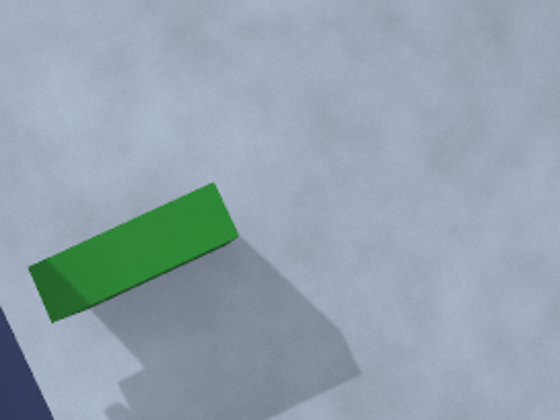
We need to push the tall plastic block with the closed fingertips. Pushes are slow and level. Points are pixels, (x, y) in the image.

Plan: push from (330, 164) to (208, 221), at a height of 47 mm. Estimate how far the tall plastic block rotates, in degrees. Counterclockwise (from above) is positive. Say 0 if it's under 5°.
0
